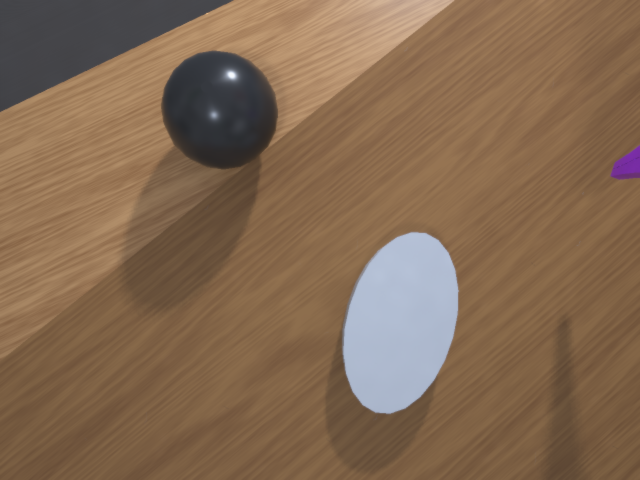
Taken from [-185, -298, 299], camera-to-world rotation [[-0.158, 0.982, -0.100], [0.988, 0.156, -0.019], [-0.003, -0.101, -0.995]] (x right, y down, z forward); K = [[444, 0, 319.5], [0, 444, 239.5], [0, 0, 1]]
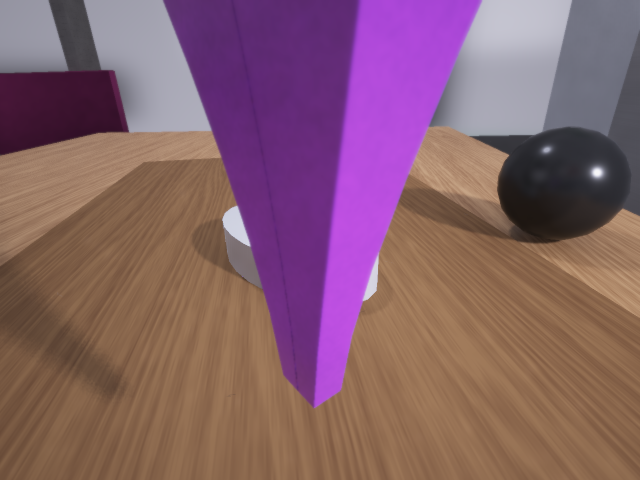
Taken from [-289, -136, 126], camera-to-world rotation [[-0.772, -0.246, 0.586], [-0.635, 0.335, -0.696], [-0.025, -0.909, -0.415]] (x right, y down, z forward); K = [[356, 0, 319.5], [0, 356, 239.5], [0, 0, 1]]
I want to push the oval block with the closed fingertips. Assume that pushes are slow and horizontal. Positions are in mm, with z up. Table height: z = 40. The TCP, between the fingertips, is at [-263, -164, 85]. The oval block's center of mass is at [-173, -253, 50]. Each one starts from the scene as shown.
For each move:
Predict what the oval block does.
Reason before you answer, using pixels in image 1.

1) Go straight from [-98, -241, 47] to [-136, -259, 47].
Center of mass: [398, 319]
Path: [398, 460] to [376, 385]
Looking along the push, its line passes 22 mm left of the center of mass.
Pushing on the left turns it clockwise.
Answer: It slides, and turns clockwise by about 10° (seen from above).

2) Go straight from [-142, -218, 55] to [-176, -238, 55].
Center of mass: [398, 319]
Path: [456, 389] to [427, 319]
Looking along the push, its line passes 14 mm right of the center of mass.
Pushing on the right turns it counterclockwise.
Answer: It slides, and turns counterclockwise by about 15° (seen from above).

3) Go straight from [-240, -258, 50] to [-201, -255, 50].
Center of mass: [398, 319]
Path: [404, 199] to [400, 269]
The line of the push goes through the center of mass.
That leaves almost no lever to turn it.
Answer: It slides along with almost no turn.
